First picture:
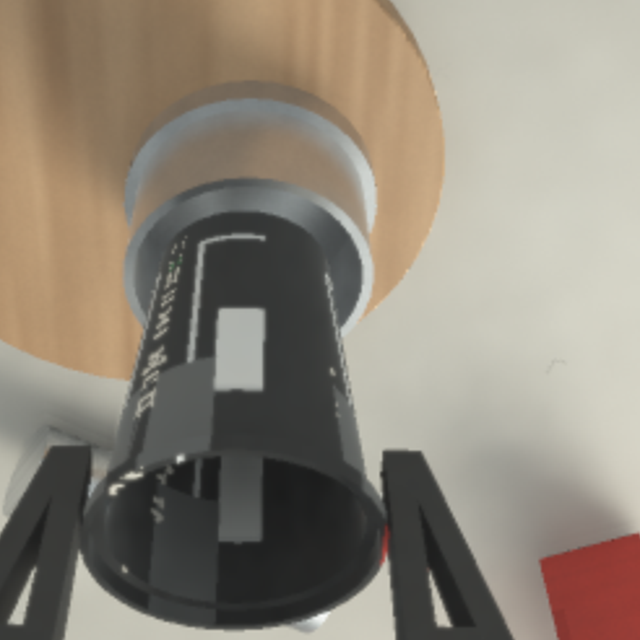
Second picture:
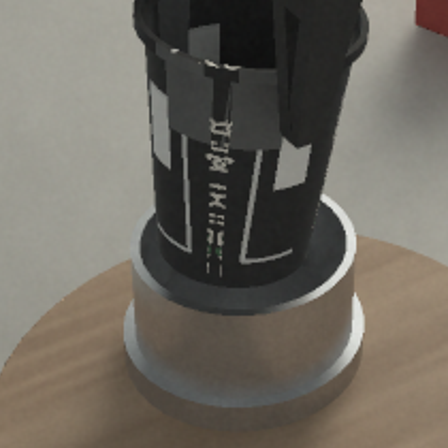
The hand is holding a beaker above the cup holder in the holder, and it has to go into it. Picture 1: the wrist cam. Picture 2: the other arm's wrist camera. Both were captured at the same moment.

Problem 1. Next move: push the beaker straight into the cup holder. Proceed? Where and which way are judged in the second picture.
Not yet. Tilt the beaker's rear end 4° left and 2° closer to the camera, pivoting on its tip. Then push it straight in.
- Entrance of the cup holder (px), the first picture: (248, 279)
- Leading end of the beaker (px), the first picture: (244, 273)
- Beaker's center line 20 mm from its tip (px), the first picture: (240, 384)
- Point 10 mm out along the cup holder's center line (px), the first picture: (247, 327)
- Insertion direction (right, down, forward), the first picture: [-0.03, -0.47, 0.88]
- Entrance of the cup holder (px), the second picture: (244, 241)
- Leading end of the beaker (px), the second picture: (234, 241)
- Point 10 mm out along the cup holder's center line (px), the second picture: (244, 193)
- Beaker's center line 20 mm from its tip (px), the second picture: (242, 140)
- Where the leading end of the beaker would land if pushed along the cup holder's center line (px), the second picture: (234, 247)
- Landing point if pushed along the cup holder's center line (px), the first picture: (244, 267)
